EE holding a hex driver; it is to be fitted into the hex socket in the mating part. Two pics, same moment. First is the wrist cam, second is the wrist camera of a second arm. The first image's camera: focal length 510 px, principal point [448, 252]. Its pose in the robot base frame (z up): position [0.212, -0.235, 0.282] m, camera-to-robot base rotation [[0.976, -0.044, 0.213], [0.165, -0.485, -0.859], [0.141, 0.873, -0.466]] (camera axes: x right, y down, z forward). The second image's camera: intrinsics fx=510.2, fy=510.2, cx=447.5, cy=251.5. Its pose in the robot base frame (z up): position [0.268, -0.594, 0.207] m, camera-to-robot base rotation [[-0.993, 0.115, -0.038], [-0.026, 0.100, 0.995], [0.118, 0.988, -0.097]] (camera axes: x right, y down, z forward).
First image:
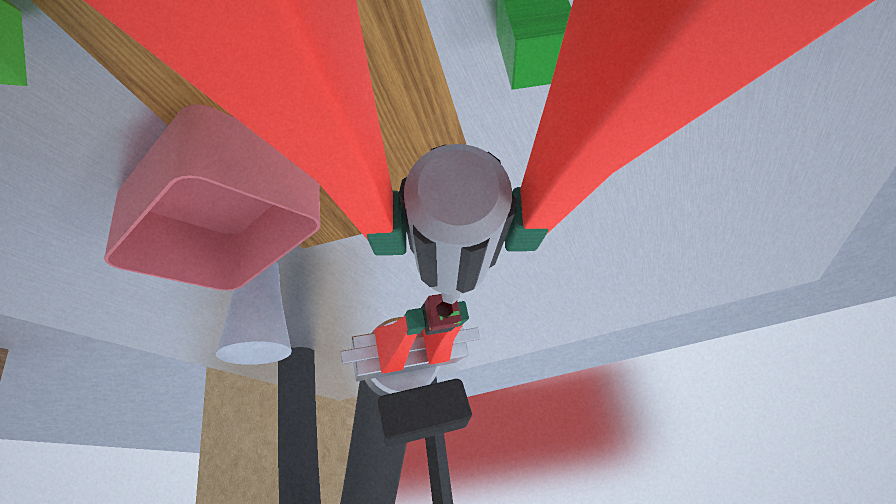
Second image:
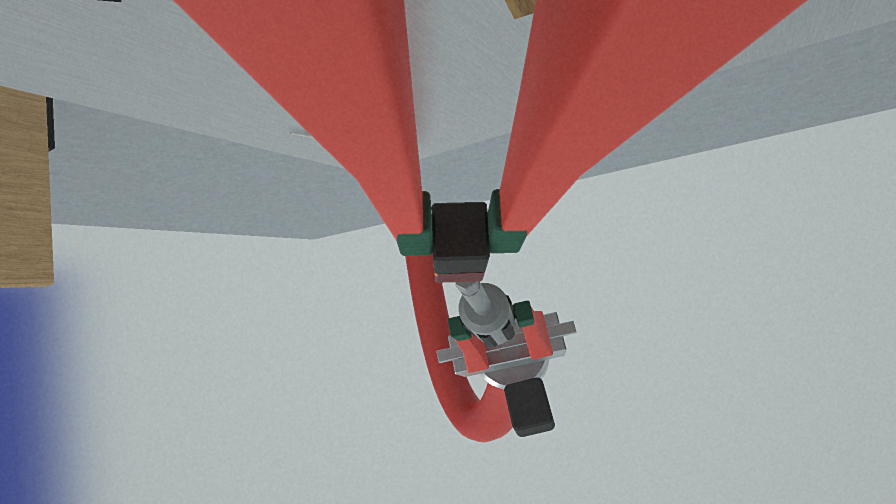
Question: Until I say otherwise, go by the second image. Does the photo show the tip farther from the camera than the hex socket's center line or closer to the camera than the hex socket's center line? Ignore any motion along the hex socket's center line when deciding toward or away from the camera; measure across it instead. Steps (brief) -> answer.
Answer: The second image: tip at [465, 279], hex socket at [458, 257]
The first image: tip at [450, 295], hex socket at [444, 309]
Let g be the gap along the axis, d the offset away from the second image's camera, and s the offset to the right in the second image
s ≈ 2.9 mm
In the second image it looks 7.2 mm out along the axis: 0.28 g - 0.96 d + 0.03 s = 7.2
In the first image it looks 5.7 mm out along the axis: 0.28 g + 0.47 d - 0.84 s = 5.7
Solving: g = 27.9 mm, d = 0.7 mm
Answer: farther
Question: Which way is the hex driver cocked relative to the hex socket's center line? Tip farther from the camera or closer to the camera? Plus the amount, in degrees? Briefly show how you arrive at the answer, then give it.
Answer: Tip at [465, 279]
50 mm back along its center line: [482, 305]
If it were straight, that would be at [460, 306]
The difference has a component of 2.9 px farther from the camera
At about 2.29 px/mm, that's 2.9 / 2.29 = 1.3 mm
Its tail end leans asin(1.3 / 50) = 1° that way, so its tip points closer to the camera
Answer: closer, 1°
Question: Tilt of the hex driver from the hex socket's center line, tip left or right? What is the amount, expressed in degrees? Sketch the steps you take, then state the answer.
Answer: Tip at [465, 279]
50 mm back along its center line: [482, 305]
If it were straight, that would be at [460, 306]
The difference has a component of 20.9 px right
At about 2.32 px/mm, that's 20.9 / 2.32 = 9.0 mm
Its tail end leans asin(9.0 / 50) = 10° that way, so its tip points left
Answer: left, 10°
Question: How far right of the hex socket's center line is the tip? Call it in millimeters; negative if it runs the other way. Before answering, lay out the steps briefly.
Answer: Tip at [465, 279], hex socket at [458, 257]
Gap along the axis ≈ 28.1 mm
Pushed straight in, it lands at [468, 256]
Its miss has a component of 10.2 px right
Scale that way ≈ 3.51 px/mm
Offset = 10.2 / 3.51 = 2.9 mm
Answer: +2.9
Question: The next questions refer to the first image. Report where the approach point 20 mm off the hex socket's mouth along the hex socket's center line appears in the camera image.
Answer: [453, 299]
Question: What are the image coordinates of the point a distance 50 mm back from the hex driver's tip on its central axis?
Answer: [452, 263]
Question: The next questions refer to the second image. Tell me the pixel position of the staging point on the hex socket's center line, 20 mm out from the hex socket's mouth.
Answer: [456, 274]
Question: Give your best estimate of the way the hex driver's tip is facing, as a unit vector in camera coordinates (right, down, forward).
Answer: [-0.18, -0.28, -0.94]
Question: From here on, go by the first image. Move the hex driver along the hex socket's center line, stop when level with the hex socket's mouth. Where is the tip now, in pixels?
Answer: [438, 309]
